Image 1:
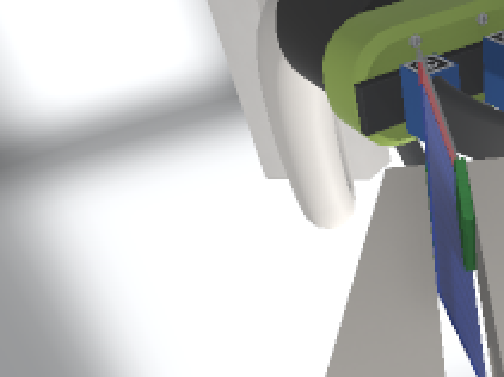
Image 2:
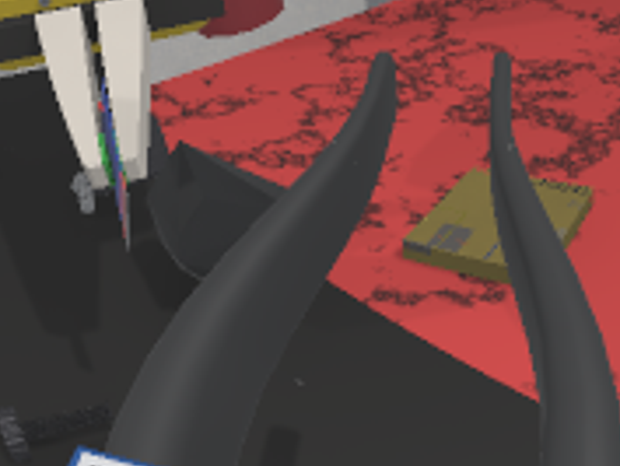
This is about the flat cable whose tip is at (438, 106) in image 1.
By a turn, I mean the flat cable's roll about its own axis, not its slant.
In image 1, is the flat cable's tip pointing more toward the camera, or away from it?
away

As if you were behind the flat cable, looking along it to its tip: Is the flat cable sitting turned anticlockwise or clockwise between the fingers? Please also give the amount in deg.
anticlockwise, 13°
